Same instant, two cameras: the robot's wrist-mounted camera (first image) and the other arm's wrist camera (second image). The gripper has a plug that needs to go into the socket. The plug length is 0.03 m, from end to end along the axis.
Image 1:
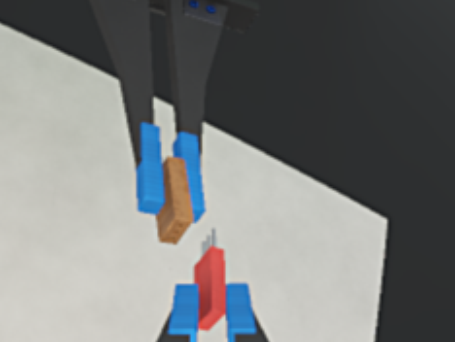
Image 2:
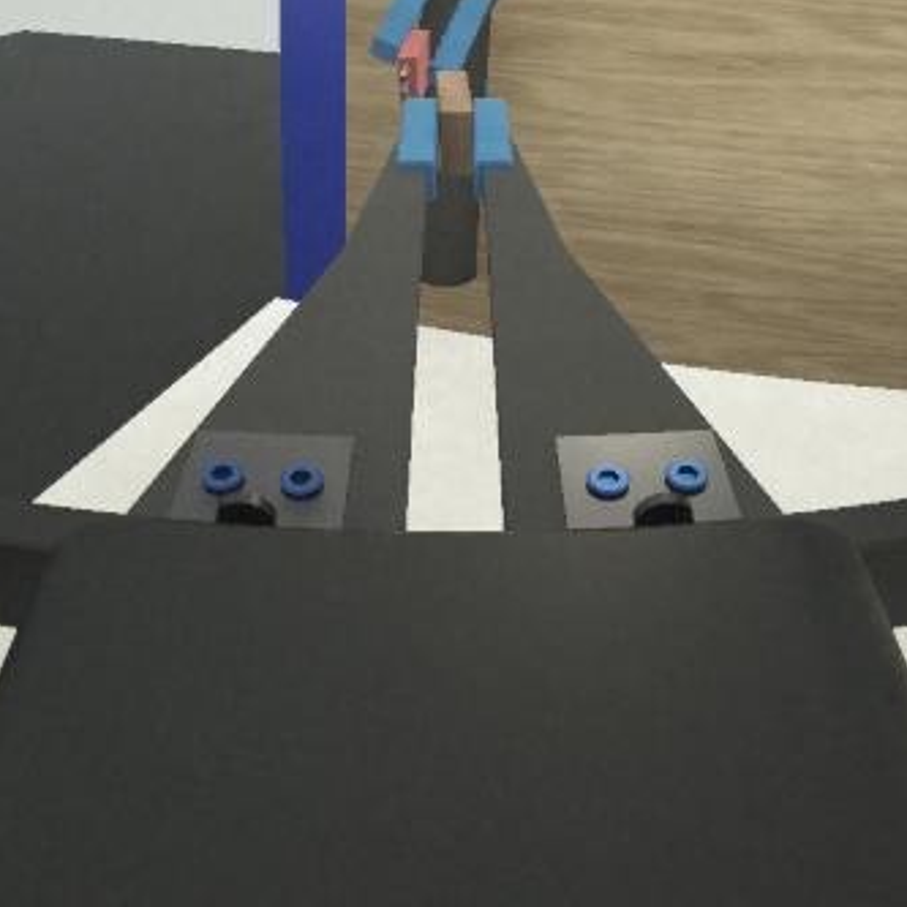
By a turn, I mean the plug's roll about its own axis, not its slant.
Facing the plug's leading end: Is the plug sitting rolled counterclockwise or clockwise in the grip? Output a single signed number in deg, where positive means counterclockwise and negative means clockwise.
27
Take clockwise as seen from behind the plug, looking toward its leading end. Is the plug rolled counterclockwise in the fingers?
No
